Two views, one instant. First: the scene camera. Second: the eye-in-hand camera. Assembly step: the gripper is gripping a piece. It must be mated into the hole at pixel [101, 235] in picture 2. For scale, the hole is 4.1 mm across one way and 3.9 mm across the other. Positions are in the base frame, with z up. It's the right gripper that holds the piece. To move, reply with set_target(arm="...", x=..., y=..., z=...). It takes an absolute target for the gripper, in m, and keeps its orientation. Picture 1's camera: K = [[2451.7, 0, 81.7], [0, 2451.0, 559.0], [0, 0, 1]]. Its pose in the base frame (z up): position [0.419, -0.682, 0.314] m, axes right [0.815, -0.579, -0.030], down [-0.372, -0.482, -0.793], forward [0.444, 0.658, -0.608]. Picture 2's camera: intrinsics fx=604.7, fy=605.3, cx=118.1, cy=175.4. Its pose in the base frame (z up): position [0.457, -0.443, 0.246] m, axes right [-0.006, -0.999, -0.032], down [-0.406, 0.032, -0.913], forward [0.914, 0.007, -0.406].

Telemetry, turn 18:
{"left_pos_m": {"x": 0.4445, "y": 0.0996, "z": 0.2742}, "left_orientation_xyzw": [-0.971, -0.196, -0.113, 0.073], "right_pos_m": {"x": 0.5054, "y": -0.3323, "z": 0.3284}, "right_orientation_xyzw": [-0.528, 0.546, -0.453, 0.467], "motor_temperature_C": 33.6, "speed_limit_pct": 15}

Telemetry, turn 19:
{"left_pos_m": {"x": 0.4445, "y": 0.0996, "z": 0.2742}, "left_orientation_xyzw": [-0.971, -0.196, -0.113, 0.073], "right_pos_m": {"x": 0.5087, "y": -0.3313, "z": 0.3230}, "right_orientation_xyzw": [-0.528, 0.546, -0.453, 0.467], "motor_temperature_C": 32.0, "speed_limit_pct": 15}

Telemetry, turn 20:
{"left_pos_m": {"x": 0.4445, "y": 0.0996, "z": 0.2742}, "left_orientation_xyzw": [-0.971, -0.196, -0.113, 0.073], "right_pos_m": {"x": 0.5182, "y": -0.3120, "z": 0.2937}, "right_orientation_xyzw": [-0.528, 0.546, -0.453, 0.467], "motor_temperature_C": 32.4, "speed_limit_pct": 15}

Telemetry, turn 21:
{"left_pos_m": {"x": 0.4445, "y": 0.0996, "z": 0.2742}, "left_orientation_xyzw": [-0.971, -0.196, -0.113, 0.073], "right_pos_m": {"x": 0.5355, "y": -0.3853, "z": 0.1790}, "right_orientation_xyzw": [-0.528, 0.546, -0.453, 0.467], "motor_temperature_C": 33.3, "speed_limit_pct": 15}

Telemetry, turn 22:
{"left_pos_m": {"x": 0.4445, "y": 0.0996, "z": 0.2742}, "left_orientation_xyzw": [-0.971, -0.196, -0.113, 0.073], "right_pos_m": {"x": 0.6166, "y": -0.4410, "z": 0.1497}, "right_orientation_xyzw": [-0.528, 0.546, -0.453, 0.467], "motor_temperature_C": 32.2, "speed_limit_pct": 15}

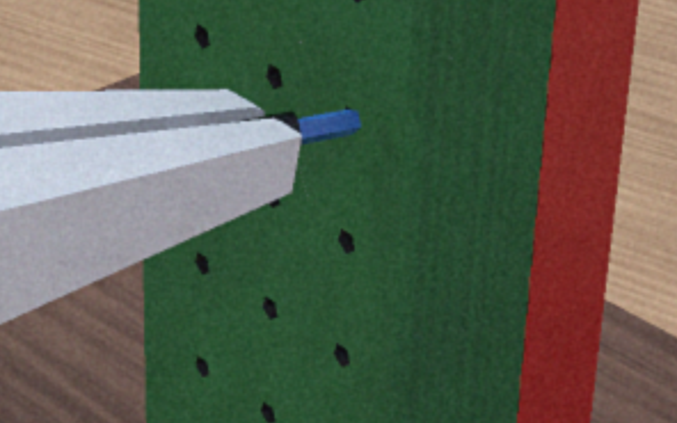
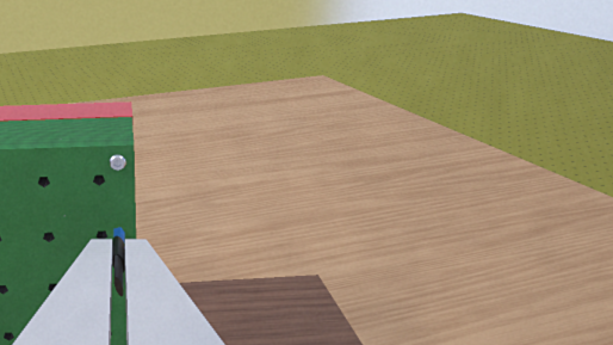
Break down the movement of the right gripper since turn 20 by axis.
{"x": 0.0984, "y": -0.1290, "z": -0.1440}
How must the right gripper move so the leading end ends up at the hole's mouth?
set_target(arm="right", x=0.6214, y=-0.4352, z=0.1459)
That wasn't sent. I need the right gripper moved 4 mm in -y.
set_target(arm="right", x=0.6166, y=-0.4450, z=0.1497)
